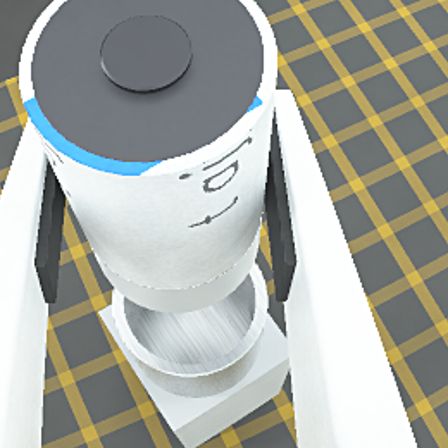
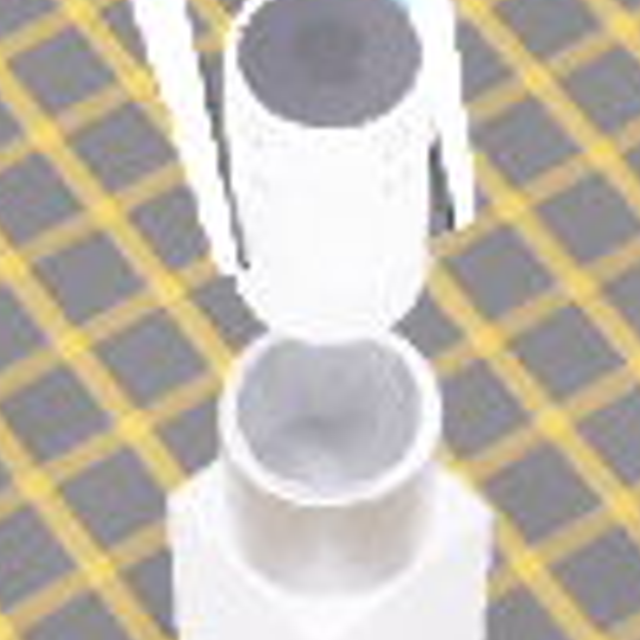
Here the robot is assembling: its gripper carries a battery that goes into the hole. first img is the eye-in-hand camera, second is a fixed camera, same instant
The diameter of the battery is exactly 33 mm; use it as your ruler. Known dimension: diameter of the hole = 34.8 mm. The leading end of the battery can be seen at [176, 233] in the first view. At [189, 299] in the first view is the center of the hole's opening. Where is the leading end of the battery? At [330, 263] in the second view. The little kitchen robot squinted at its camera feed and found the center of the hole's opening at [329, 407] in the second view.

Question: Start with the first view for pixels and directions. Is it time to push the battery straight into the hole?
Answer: Yes. It's lined up and straight, so push it straight in.
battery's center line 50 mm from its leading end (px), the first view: [153, 102]
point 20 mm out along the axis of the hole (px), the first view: [185, 276]
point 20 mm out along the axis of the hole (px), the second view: [329, 351]
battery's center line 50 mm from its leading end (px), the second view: [329, 94]
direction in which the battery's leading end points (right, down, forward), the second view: [0.00, 0.48, 0.88]
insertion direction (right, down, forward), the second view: [0.00, 0.48, 0.88]
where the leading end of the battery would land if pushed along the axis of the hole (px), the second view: [330, 405]
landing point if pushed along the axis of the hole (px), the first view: [189, 301]
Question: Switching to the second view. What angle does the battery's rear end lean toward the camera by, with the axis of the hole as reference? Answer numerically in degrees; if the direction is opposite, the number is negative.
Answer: -0.2
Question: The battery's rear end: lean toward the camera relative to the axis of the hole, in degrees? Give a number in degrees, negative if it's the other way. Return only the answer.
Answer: -0.2
